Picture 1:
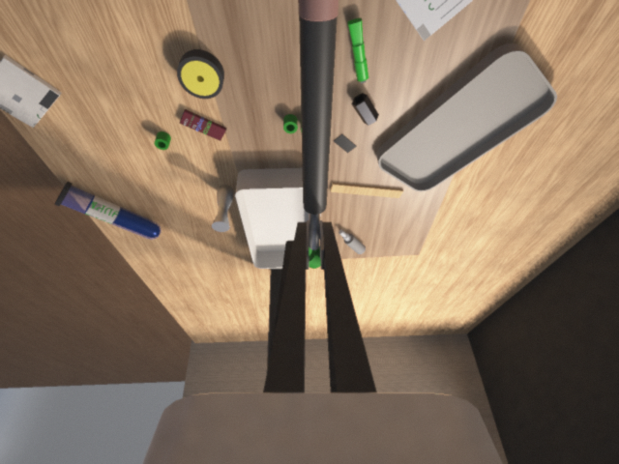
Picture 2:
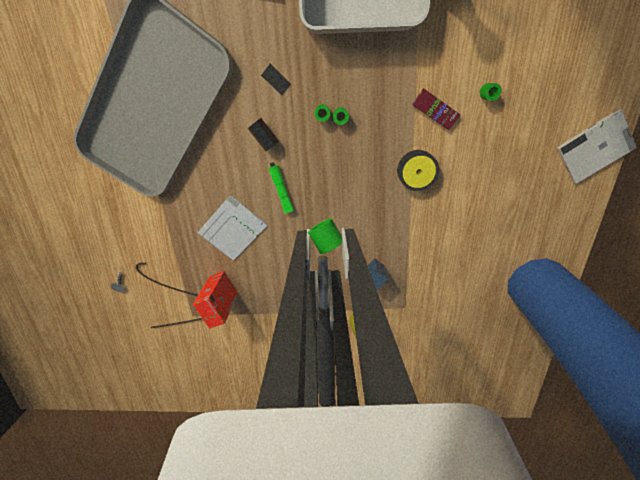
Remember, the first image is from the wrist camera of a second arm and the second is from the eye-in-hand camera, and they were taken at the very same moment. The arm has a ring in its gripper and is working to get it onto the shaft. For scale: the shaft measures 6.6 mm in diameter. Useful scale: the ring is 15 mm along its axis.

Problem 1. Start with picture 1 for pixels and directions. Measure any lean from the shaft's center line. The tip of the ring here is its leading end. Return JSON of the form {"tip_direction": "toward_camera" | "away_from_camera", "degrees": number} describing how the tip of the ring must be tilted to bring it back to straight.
{"tip_direction": "away_from_camera", "degrees": 17}
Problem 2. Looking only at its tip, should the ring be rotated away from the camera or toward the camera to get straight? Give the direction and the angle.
Away from the camera, 17°
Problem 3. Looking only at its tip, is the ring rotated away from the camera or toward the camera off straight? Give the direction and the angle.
Toward the camera, 17°
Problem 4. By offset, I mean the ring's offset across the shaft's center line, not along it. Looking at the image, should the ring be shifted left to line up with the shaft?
No
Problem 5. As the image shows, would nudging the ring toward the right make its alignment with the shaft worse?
No
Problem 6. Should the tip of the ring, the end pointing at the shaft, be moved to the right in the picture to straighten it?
Yes
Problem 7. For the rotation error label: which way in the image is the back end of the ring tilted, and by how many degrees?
Right, 28°
